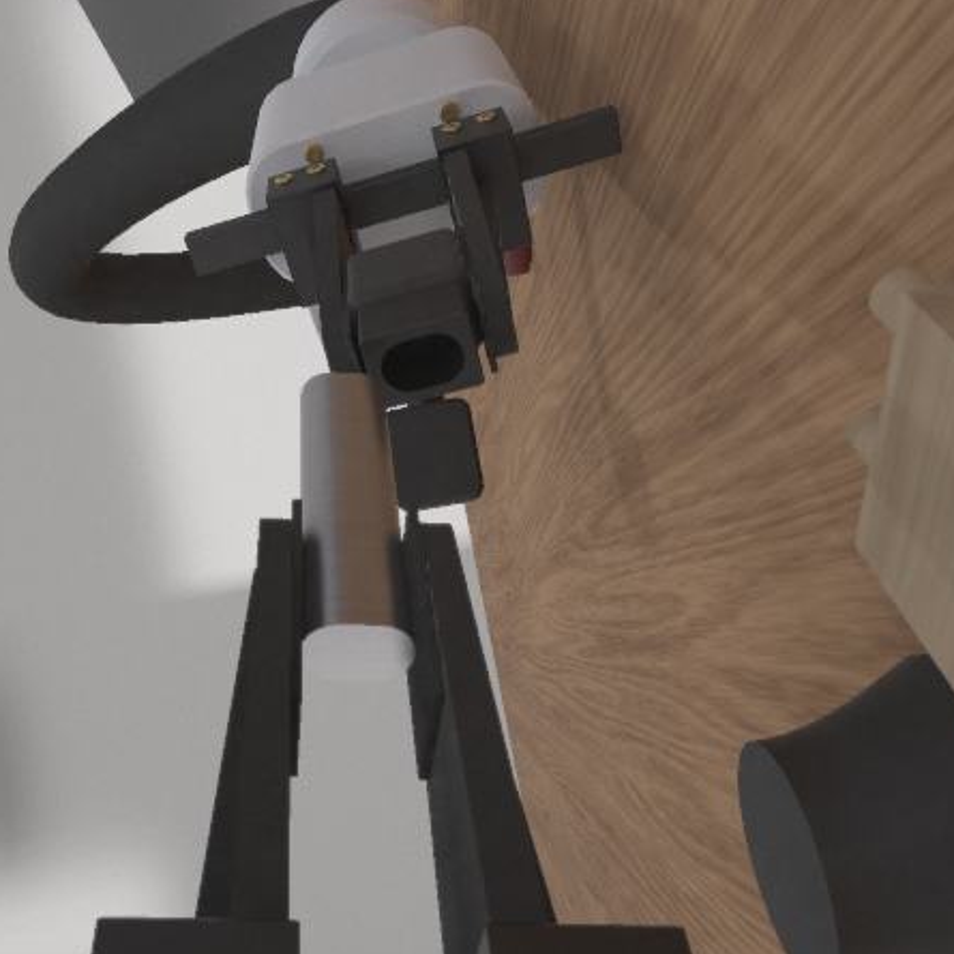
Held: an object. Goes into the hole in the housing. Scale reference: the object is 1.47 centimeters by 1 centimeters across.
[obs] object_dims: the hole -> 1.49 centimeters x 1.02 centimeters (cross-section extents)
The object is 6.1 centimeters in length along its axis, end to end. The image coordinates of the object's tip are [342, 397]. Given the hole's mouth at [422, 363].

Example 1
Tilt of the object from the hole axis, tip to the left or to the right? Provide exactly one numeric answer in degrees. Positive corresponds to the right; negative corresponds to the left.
-1
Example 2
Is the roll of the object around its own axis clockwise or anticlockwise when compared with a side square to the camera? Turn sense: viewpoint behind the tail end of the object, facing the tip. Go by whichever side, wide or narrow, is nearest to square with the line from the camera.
Clockwise
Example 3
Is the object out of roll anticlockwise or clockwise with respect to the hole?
Clockwise
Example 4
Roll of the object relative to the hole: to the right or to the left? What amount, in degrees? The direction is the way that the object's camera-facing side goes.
Right, 20°
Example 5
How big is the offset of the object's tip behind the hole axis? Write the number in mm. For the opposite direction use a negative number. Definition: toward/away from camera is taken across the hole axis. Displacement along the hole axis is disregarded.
1.8
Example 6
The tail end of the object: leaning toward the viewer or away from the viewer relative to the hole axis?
Away
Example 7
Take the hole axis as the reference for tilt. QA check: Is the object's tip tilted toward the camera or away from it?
The tip is tilted 3° toward the camera.
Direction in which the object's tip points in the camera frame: [-0.01, -0.62, 0.78]
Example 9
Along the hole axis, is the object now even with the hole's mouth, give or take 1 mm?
No
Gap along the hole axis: 6.3 mm
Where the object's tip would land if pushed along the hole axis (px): [342, 380]
